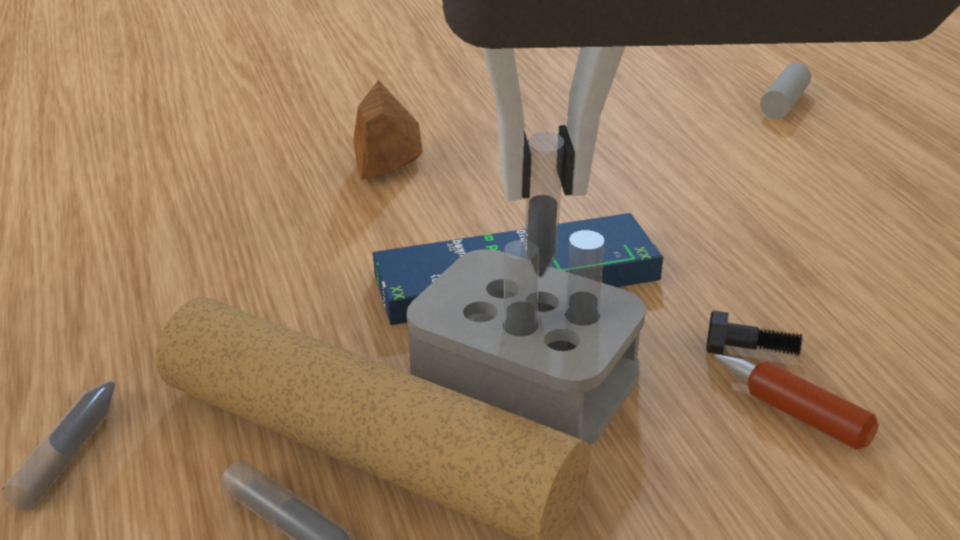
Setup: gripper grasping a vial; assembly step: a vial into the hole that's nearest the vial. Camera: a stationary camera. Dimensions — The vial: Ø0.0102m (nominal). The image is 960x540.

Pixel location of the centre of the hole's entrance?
[541, 301]

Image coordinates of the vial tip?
[539, 276]

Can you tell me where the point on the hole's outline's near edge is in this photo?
[541, 311]

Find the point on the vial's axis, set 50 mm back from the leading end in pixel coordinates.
[545, 142]

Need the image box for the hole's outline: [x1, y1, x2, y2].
[524, 291, 559, 311]

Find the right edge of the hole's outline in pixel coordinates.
[559, 302]

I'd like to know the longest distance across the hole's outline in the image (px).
34 px

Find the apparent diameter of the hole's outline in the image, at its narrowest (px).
20 px

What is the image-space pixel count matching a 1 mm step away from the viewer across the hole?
1.9

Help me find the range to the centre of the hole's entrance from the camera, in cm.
32.4 cm

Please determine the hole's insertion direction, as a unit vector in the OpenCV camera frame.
[0.01, 0.83, 0.56]

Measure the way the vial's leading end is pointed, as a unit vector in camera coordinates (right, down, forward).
[0.00, 0.76, 0.65]

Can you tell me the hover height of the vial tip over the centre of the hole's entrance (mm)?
7.2 mm

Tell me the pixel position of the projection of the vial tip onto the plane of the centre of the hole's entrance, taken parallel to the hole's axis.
[539, 294]

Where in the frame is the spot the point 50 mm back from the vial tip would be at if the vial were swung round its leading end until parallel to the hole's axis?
[543, 132]

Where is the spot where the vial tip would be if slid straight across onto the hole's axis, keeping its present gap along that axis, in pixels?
[542, 282]

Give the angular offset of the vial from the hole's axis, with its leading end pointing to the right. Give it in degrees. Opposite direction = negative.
-0.9

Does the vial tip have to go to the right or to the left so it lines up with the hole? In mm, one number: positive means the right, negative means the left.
1.0

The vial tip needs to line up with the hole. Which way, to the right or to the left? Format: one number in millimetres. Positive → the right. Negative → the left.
1.0

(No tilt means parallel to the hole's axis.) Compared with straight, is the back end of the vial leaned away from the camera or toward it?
Toward the camera

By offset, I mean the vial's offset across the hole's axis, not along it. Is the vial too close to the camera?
No.
